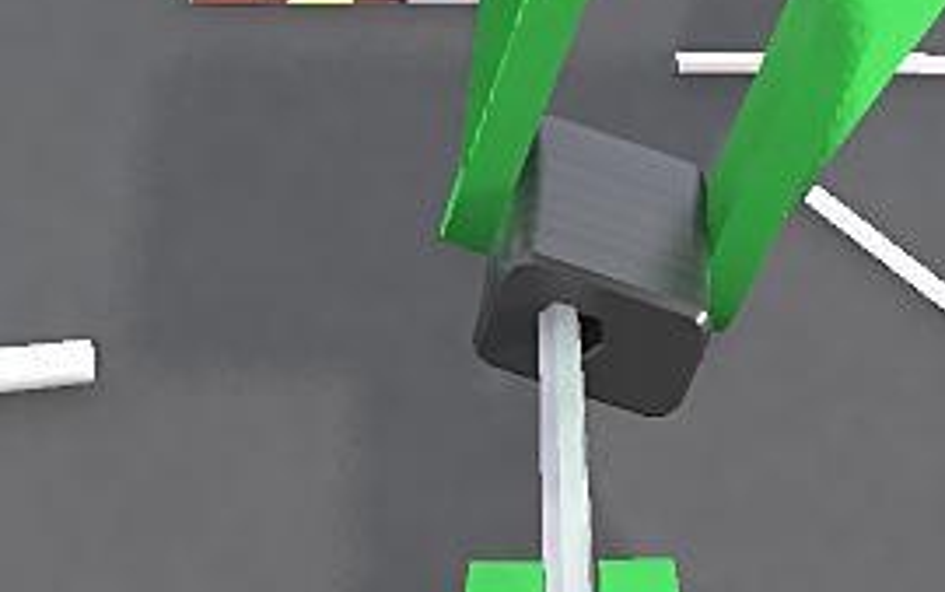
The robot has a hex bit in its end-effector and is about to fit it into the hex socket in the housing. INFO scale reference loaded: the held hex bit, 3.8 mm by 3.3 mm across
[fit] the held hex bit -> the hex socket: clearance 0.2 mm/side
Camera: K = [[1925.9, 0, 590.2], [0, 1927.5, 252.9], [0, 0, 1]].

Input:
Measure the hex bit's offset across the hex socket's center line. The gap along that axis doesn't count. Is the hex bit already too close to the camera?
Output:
Yes
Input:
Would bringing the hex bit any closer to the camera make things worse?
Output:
Yes
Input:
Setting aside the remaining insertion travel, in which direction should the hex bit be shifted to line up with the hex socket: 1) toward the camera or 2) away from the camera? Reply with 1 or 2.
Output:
2
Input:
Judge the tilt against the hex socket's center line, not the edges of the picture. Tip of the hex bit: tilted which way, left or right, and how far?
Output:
4° to the left
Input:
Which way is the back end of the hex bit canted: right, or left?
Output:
It's canted right.
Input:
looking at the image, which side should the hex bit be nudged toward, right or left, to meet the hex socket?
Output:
right
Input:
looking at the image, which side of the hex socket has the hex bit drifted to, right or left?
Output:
left
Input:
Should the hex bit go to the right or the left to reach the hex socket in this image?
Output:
The right
